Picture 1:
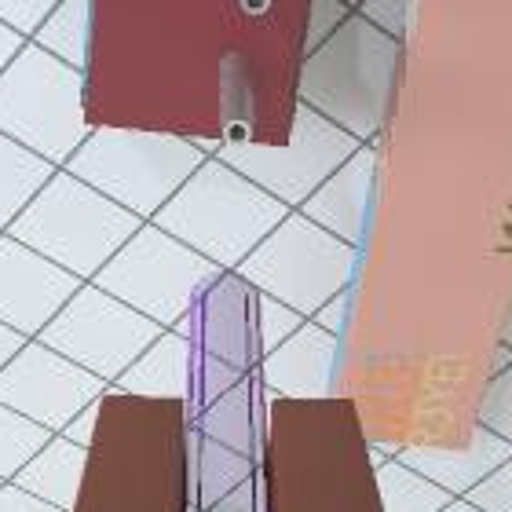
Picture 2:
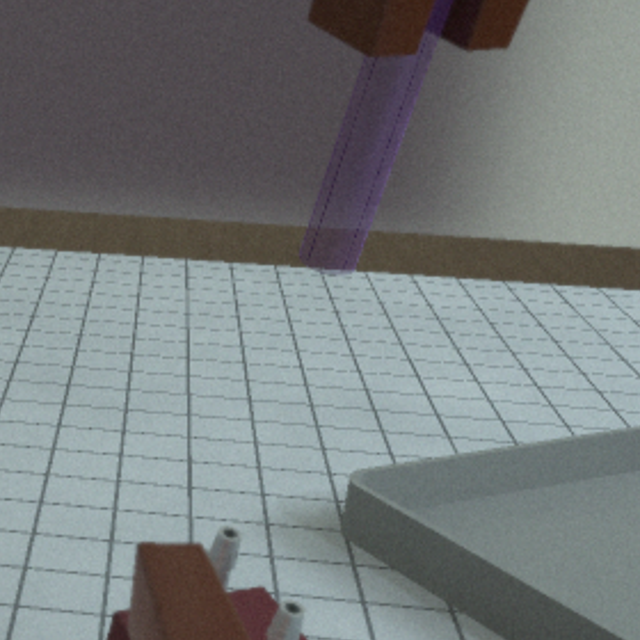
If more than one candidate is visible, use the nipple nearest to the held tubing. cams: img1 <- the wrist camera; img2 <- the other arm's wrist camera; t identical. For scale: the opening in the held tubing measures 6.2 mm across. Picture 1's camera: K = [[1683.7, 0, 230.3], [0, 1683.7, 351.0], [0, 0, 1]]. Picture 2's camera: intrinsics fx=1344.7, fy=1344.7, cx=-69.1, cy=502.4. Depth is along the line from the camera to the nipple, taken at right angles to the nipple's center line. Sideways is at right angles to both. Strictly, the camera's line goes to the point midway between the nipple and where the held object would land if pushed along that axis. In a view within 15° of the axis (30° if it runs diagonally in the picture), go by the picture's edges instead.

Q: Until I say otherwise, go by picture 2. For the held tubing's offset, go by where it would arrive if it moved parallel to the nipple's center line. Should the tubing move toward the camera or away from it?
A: toward
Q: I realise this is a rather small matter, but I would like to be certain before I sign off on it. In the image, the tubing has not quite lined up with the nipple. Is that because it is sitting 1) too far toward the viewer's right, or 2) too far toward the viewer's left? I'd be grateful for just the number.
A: 1
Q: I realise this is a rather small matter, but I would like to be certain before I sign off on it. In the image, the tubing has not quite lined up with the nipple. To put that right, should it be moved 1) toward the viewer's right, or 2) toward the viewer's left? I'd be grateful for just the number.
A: 2
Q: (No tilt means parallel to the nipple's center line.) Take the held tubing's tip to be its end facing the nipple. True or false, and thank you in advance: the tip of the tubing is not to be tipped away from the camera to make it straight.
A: True
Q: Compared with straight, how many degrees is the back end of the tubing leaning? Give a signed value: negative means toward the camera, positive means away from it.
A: -2°
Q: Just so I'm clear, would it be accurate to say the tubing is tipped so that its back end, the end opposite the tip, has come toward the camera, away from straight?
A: Yes
